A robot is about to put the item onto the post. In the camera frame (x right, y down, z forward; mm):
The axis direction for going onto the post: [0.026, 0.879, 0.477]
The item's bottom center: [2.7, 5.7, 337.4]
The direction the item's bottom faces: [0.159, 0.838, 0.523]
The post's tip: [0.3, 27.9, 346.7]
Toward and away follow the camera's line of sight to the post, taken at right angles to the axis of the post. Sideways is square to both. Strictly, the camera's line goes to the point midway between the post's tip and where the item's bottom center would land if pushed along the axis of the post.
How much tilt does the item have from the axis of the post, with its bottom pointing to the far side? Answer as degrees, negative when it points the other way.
3.4
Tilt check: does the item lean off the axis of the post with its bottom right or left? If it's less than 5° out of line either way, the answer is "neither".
right
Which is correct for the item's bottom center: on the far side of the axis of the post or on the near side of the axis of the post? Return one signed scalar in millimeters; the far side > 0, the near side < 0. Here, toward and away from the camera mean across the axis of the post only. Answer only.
2.4
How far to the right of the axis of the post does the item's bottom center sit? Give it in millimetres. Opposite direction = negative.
3.1
